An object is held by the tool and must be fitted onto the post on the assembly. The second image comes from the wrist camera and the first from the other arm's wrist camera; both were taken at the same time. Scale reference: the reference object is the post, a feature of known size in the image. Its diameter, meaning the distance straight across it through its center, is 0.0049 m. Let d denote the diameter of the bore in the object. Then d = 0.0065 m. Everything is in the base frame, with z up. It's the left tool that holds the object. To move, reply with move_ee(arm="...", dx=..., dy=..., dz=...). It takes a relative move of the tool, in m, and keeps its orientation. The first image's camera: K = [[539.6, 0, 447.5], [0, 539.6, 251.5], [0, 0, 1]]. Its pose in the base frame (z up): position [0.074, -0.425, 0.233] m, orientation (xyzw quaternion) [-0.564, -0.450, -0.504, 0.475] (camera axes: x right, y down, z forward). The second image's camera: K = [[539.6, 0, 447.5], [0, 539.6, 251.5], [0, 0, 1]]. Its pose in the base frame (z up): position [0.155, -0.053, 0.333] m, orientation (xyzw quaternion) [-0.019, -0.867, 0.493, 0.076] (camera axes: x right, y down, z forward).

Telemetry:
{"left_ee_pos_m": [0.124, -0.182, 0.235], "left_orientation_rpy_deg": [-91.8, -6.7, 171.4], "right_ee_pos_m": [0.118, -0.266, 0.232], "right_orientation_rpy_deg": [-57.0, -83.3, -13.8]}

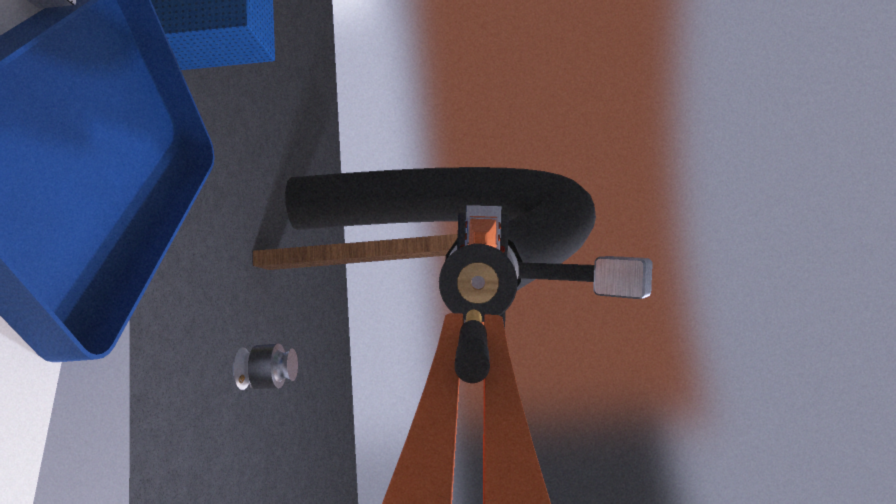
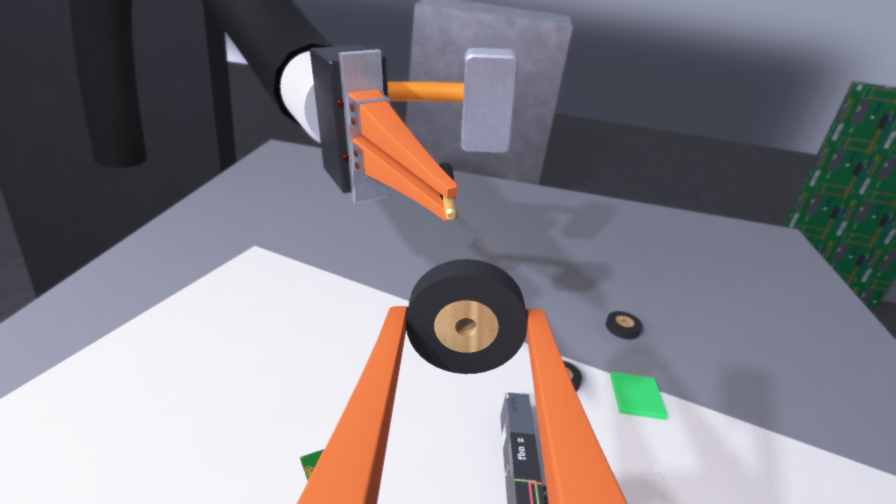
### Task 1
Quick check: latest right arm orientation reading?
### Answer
[-57.0, -83.3, -13.8]

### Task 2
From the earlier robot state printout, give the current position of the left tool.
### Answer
[0.124, -0.182, 0.235]

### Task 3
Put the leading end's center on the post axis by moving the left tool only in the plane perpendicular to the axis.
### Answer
move_ee(arm="left", dx=0.000, dy=0.000, dz=-0.001)
